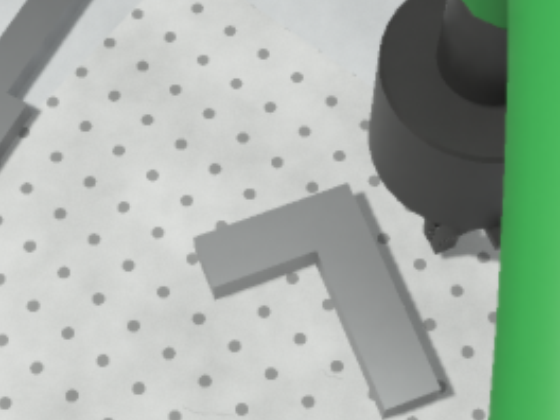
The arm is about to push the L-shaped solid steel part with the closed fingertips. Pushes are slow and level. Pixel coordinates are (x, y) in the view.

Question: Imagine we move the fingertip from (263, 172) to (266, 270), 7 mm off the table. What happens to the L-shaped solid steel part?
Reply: It slides, and turns counterclockwise by about 20° (seen from above).
